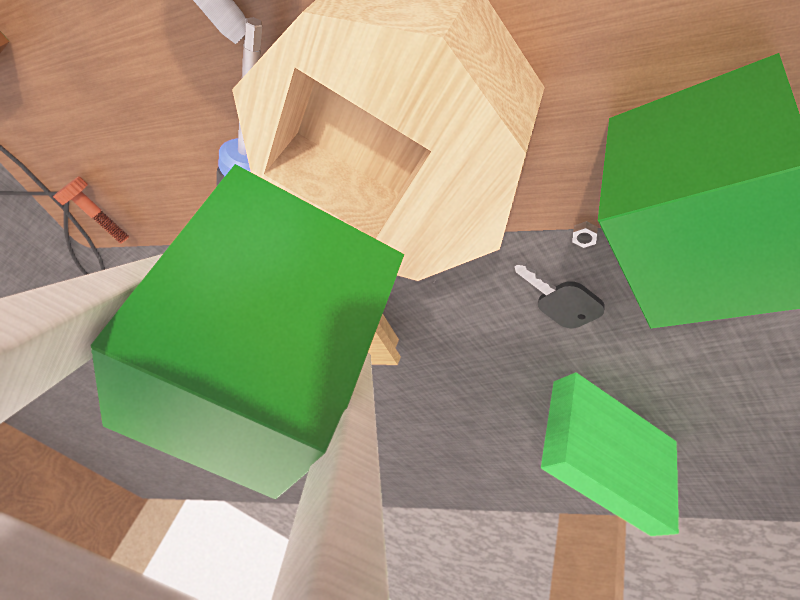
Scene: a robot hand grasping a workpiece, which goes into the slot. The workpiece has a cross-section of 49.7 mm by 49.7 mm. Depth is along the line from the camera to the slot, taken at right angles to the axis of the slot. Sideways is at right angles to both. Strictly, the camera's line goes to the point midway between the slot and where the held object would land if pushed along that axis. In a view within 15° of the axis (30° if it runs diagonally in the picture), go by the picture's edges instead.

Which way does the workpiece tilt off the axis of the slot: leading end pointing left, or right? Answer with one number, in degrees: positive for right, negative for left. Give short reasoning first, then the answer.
Leading end at (299, 260)
50 mm back along its center line: (219, 405)
If it were straight, that would be at (209, 402)
The difference has a component of 9.5 px right
At about 4.22 px/mm, that's 9.5 / 4.22 = 2.3 mm
Its rear end leans asin(2.3 / 50) = 3° that way, so its leading end points left
Answer: -3

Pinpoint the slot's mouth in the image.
(340, 163)

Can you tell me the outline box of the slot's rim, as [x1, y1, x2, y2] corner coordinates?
[263, 67, 431, 239]

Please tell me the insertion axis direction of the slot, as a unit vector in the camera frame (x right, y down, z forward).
[0.31, -0.72, 0.61]

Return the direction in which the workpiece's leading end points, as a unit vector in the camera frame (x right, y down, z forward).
[0.27, -0.74, 0.62]

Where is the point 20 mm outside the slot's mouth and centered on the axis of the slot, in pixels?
(317, 197)

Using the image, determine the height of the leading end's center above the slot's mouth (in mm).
47.4 mm

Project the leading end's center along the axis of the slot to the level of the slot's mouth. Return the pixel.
(356, 170)

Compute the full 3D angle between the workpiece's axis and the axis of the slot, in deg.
3°
